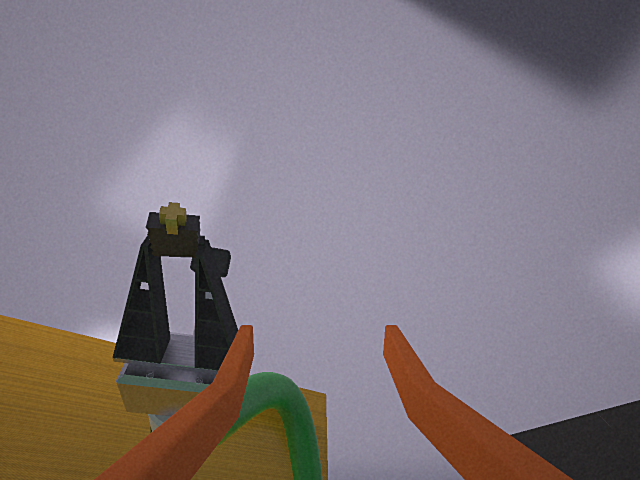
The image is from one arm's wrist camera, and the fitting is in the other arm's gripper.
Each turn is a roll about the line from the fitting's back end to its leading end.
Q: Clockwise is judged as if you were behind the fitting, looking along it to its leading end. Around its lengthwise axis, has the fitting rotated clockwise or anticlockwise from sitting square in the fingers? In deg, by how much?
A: clockwise, 10°
